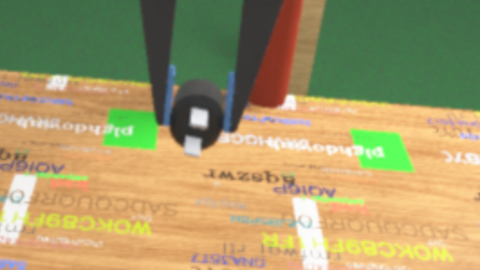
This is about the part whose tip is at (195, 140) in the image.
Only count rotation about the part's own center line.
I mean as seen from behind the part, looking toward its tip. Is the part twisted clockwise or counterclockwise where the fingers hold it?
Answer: counterclockwise
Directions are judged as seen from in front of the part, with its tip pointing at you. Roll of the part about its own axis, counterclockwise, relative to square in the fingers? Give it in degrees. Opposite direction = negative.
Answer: -6.1
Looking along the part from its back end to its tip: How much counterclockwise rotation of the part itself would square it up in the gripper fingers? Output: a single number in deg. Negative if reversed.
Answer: -6.1
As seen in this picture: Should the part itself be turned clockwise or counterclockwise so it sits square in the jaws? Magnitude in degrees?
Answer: 6.1° counterclockwise
